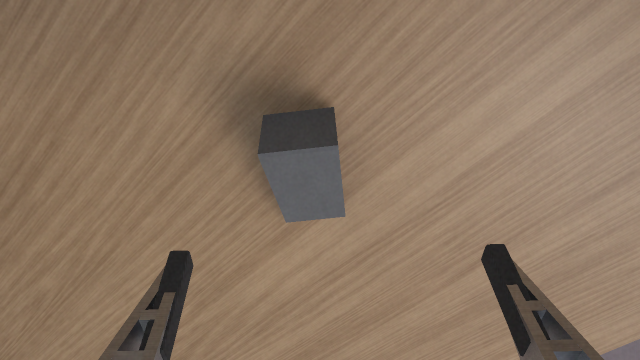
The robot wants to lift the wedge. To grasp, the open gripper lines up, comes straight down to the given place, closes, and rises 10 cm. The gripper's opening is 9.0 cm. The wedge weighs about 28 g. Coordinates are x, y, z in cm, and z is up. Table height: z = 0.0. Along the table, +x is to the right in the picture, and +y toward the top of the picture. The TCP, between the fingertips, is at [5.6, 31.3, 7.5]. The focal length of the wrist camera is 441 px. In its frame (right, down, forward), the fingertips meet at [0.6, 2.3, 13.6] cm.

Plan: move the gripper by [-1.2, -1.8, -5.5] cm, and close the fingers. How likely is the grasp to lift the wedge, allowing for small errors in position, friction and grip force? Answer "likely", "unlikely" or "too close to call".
unlikely

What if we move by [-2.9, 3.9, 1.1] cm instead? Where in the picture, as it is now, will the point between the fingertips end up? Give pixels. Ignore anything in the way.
[220, 181]

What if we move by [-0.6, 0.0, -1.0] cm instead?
[319, 232]
